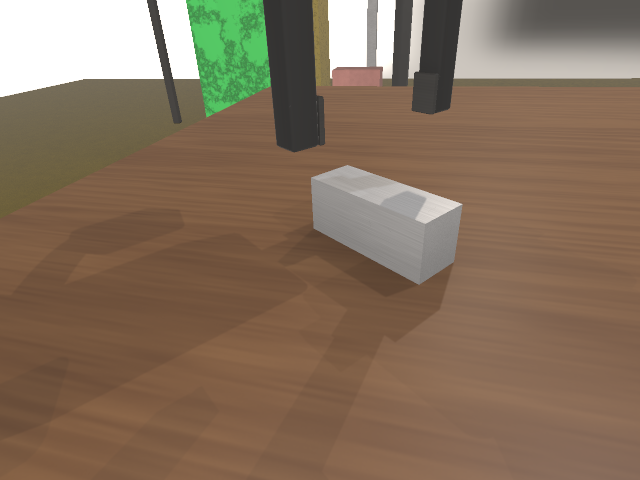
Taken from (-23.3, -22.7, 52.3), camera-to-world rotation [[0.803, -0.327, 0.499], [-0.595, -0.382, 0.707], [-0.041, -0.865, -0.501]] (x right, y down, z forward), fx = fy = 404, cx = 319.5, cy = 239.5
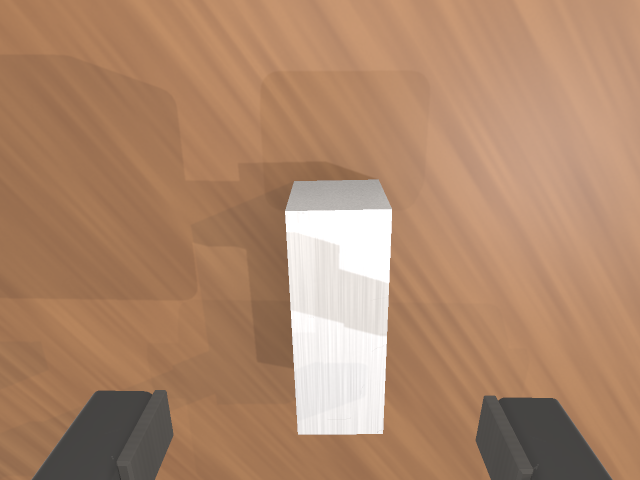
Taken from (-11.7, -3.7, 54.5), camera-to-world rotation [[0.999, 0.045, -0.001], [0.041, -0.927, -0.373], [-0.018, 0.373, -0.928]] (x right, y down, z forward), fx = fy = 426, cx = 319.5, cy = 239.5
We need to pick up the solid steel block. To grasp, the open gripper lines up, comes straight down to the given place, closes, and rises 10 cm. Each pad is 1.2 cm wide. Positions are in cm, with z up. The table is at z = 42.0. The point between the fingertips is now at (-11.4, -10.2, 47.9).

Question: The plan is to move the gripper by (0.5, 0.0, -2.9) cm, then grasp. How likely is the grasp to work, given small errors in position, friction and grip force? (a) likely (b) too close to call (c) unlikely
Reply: b

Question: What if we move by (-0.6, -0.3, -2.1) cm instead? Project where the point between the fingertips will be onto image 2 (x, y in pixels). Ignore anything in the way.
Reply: (301, 360)
